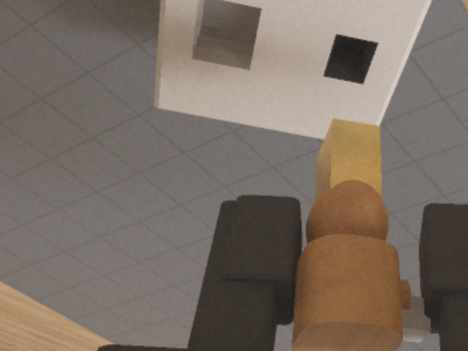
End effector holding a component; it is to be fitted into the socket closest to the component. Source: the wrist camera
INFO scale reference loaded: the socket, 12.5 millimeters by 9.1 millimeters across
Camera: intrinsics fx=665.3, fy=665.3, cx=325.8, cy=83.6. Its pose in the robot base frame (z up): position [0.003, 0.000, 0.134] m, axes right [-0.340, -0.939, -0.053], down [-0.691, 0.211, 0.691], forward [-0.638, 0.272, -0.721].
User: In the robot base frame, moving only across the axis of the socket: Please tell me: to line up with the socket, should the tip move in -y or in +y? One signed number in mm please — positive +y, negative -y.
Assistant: 0.7
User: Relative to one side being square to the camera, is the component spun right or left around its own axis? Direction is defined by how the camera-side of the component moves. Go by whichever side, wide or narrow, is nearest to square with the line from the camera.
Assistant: right
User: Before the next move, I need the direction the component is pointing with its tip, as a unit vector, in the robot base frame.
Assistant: [0.10, -0.01, -0.99]
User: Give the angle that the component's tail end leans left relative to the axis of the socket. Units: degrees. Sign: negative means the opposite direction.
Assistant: -1
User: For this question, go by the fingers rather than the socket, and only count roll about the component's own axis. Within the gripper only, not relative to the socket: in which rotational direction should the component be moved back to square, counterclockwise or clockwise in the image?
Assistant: Counterclockwise
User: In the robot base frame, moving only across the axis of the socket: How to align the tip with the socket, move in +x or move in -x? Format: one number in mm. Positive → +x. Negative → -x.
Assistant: -1.4
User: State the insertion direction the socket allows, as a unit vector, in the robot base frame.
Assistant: [0.00, 0.00, -1.00]
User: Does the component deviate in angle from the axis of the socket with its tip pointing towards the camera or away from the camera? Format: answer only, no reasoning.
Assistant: towards
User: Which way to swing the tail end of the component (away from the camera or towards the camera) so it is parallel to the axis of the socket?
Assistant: towards
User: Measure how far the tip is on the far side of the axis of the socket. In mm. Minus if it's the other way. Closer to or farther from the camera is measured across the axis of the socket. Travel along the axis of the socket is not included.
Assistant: -1.6
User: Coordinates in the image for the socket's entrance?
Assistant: x=350, y=60
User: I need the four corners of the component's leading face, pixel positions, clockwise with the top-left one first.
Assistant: x=333, y=118, x=378, y=125, x=360, y=160, x=318, y=153
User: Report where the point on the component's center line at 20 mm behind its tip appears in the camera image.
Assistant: x=346, y=238
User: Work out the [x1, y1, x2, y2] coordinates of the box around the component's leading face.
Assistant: [318, 118, 378, 160]
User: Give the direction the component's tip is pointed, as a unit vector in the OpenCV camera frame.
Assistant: [0.03, -0.76, 0.65]
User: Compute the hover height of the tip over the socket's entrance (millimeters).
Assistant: 24.0
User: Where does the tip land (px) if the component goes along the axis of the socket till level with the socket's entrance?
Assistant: x=351, y=54
